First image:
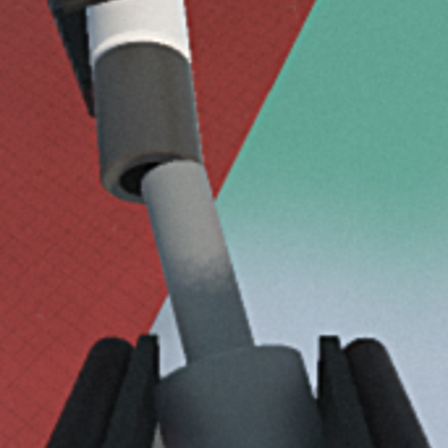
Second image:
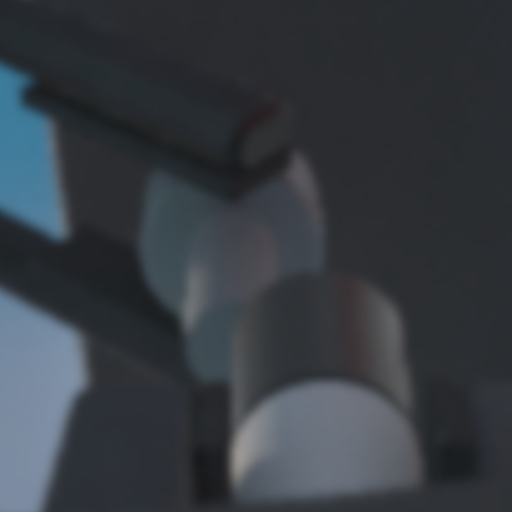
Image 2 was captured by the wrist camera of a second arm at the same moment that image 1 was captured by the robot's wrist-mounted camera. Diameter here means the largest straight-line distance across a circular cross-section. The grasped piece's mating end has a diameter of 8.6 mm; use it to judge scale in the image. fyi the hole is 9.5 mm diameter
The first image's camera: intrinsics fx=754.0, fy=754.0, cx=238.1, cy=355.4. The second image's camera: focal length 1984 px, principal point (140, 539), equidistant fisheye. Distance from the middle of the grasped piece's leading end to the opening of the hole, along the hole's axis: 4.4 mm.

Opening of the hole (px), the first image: (153, 180)
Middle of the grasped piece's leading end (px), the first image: (173, 179)
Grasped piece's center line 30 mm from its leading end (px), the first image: (232, 397)
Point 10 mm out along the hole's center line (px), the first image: (159, 245)
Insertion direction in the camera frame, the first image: [-0.12, -0.95, 0.28]
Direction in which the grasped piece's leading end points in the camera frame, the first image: [-0.26, -0.93, 0.27]
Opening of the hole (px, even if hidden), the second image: (317, 342)
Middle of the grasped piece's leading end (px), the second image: (233, 346)
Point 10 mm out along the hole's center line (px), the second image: (314, 288)
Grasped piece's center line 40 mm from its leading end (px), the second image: (232, 209)
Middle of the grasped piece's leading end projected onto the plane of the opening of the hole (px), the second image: (233, 371)
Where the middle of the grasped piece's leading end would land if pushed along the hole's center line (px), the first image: (170, 149)
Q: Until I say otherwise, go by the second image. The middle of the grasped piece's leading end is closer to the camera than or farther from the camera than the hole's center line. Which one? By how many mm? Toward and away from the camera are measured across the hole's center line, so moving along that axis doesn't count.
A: Farther, 2.6 mm
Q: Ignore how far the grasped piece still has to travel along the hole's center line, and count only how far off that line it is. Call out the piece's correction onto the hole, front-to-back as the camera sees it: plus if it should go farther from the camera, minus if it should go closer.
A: -2.6 mm
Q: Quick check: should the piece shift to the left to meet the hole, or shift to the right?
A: It should shift to the right.
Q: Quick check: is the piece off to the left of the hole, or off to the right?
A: It's off to the left.
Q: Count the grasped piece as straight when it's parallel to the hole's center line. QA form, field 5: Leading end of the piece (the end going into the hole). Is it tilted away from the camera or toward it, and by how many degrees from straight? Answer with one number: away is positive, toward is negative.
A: -7.9°
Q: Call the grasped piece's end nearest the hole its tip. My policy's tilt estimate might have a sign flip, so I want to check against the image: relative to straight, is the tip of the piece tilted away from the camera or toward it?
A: The tip is tilted toward the camera.
